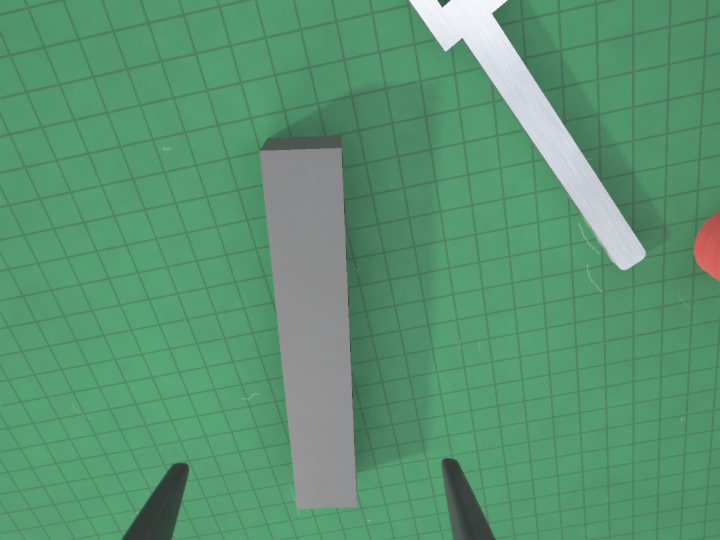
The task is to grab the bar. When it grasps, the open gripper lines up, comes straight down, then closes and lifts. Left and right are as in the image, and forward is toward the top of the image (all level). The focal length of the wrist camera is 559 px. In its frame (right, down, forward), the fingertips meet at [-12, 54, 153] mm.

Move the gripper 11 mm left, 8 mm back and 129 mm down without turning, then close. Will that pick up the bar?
No.

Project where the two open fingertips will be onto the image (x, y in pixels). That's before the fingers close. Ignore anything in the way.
[237, 284] and [377, 283]

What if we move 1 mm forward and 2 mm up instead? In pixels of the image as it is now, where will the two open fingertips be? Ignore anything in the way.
[186, 472] and [442, 467]

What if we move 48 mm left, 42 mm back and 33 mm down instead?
[94, 489] and [287, 485]

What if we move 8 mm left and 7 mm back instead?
[163, 487] and [410, 483]
